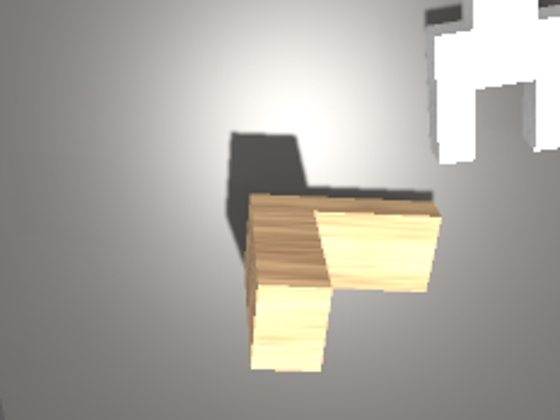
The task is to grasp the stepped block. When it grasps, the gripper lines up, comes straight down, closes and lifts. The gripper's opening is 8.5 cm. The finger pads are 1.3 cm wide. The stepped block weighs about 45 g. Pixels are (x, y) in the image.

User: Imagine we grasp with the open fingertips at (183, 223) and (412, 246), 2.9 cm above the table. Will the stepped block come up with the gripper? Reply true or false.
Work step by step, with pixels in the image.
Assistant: Way in: clear.
The fingers overlap it by 3.4 cm from their tips.
Width at the pads: 2.4 cm
Once gripped, the pads press on it head-on.
Weight: about 45 g
Center of mass: (308, 267), 1.9 cm horizontally from the middle of where it's gripped
The pads can hold that.
Answer: true
